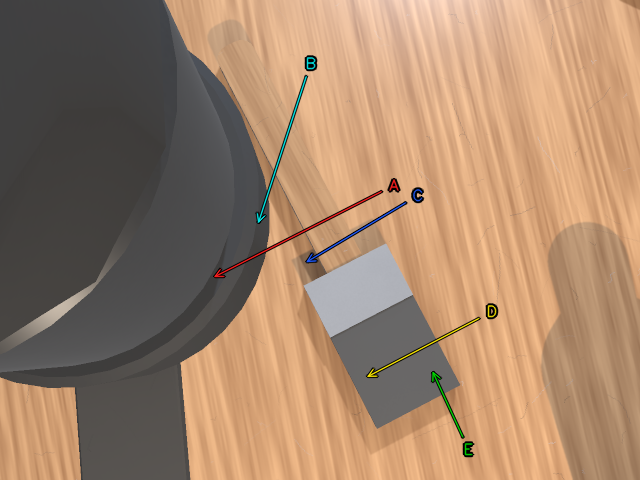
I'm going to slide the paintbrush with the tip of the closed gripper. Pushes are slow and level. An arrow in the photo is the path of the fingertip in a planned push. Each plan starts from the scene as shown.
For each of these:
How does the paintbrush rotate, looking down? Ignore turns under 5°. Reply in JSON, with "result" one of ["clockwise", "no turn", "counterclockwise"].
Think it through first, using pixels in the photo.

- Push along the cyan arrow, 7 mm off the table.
Center of mass: [339, 256]
Path: [306, 76] to [258, 222]
Looking along the push, its line passes 40 mm right of the center of mass.
Pushing on the right turns it counterclockwise.
Answer: {"result": "counterclockwise"}

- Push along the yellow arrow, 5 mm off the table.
Center of mass: [339, 256]
Path: [479, 318] to [368, 376]
Looking along the push, its line passes 54 mm left of the center of mass.
Pushing on the left turns it clockwise.
Answer: {"result": "clockwise"}
